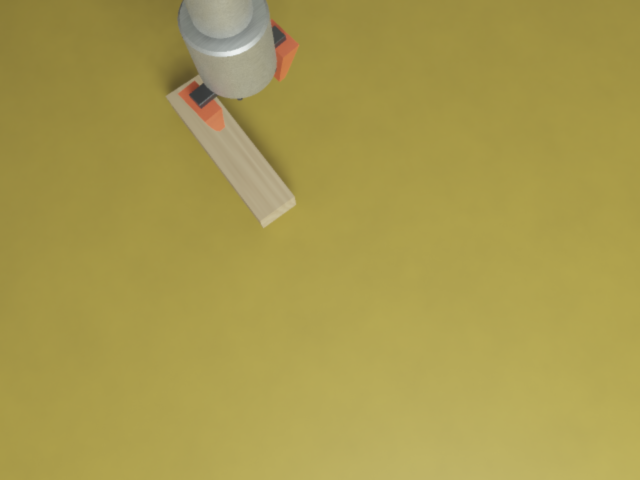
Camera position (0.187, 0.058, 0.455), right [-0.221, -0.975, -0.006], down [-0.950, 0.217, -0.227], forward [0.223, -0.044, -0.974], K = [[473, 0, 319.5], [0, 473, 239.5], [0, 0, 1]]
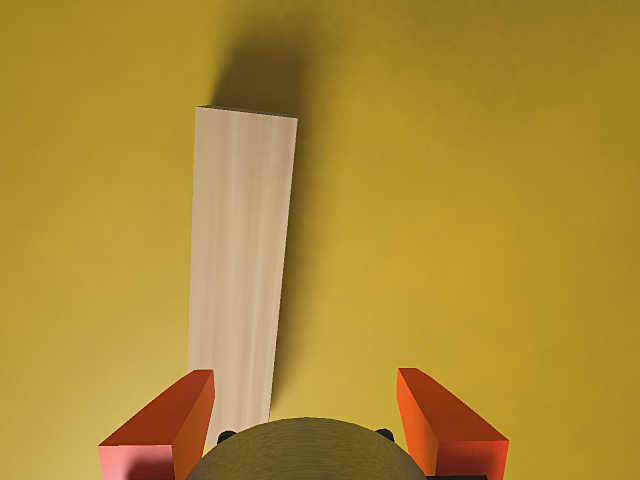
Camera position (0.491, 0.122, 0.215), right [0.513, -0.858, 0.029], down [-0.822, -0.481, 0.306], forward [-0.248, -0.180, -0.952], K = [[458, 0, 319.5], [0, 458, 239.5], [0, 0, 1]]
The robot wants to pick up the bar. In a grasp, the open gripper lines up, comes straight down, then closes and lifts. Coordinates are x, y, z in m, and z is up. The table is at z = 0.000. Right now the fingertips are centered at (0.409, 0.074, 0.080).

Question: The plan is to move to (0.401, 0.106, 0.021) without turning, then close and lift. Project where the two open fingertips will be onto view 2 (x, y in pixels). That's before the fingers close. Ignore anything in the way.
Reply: (166, 289) and (305, 288)

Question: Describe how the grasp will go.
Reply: It's held firmly, and lifts cleanly.

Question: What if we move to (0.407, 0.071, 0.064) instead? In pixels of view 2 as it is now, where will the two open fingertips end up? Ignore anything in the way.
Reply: (226, 365) and (392, 364)

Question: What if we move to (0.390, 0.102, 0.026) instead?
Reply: (161, 316) and (300, 315)

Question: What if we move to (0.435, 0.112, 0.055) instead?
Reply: (166, 244) and (338, 244)
